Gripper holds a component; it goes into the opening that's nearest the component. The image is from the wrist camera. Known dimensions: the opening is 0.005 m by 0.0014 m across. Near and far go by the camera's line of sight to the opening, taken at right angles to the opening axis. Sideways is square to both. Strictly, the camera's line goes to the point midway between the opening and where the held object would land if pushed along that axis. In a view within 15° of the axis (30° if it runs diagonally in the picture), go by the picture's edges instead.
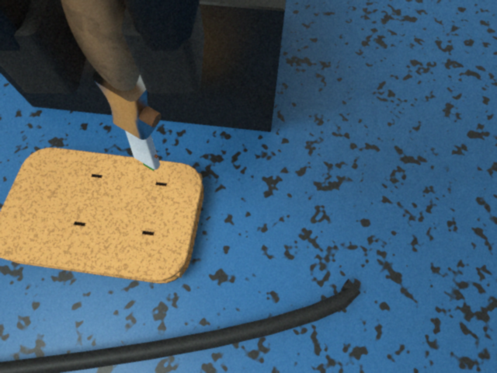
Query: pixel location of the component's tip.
(149, 167)

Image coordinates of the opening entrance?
(161, 184)

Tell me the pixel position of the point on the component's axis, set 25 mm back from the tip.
(140, 140)

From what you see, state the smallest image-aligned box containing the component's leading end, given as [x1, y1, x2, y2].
[143, 163, 155, 171]

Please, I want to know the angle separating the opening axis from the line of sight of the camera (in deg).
28

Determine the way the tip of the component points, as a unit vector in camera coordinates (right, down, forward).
[-0.17, 0.29, 0.94]

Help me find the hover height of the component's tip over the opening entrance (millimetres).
24.4

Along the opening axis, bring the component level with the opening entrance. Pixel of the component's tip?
(163, 191)

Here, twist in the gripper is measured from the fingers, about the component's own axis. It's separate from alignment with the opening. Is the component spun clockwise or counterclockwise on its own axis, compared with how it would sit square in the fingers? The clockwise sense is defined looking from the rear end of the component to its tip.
clockwise

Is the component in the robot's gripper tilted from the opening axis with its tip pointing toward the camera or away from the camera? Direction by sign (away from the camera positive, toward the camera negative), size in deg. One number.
11

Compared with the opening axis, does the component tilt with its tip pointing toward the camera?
no

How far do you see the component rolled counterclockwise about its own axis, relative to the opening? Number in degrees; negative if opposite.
-21

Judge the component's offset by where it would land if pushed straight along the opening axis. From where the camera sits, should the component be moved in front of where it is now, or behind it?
behind

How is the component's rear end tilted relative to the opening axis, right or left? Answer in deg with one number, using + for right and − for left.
5
